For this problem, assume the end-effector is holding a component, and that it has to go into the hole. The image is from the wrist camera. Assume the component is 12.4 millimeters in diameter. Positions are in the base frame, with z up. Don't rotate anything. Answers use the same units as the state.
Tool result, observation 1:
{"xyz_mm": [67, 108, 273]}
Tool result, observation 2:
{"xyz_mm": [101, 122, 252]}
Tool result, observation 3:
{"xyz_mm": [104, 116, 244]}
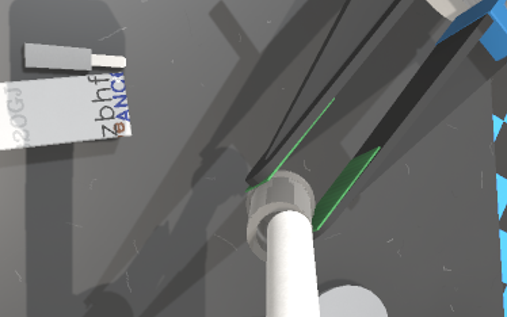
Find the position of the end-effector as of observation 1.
[67, 108, 273]

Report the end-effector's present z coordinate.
244
